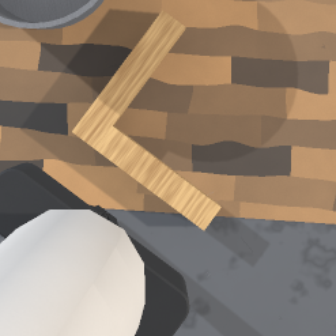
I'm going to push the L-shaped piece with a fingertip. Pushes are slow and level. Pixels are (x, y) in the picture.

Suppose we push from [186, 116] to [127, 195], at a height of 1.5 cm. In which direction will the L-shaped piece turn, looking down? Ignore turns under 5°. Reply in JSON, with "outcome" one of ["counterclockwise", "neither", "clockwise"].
{"outcome": "clockwise"}
